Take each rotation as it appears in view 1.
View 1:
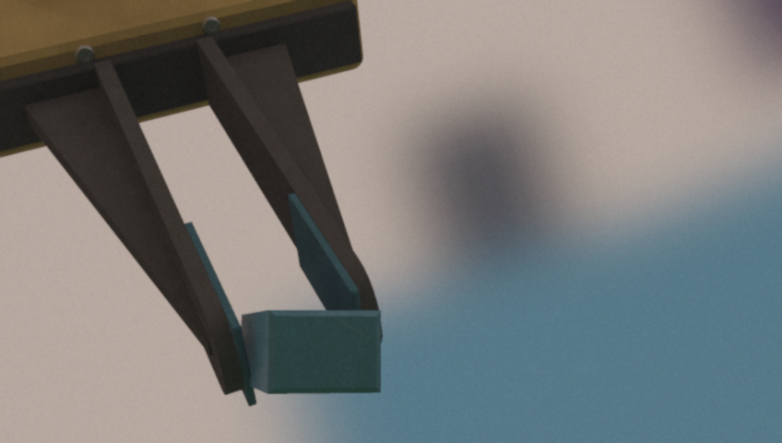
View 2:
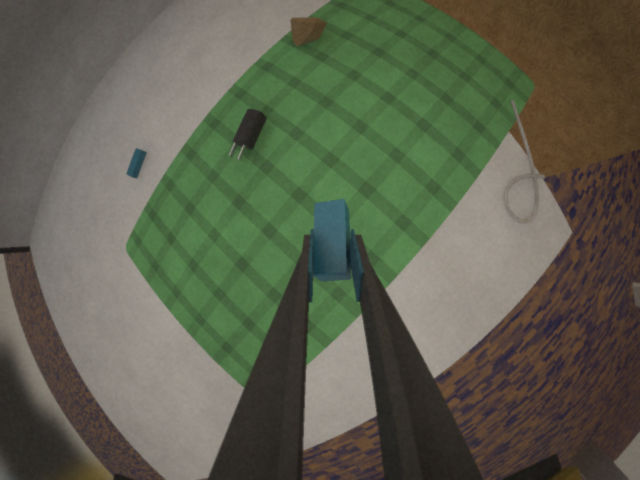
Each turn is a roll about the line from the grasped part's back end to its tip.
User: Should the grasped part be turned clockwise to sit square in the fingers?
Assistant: no
